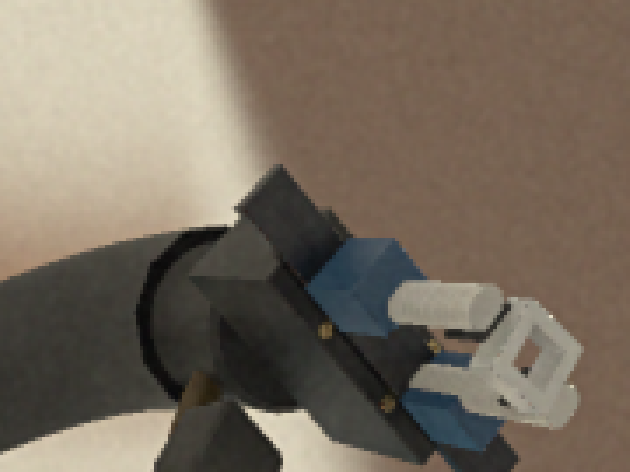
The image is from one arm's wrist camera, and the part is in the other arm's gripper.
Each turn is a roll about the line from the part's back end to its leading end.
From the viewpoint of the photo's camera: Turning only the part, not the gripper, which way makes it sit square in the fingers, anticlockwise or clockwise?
clockwise
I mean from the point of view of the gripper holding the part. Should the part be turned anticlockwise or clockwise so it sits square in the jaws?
anticlockwise
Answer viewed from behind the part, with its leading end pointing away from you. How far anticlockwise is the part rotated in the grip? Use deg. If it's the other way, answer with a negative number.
-8
